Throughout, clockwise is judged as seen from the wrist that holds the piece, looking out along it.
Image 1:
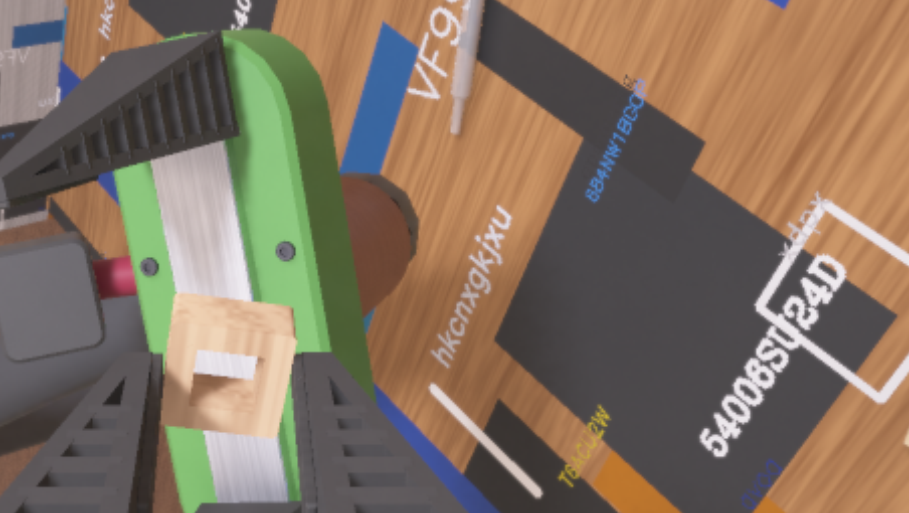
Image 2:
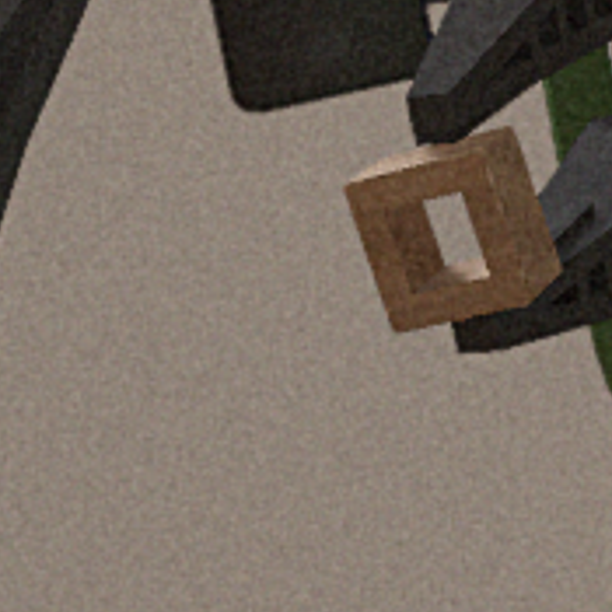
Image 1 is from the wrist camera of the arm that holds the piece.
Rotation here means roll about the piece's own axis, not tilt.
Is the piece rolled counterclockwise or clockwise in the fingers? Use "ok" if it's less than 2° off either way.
Clockwise
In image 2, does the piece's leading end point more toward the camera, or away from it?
Toward
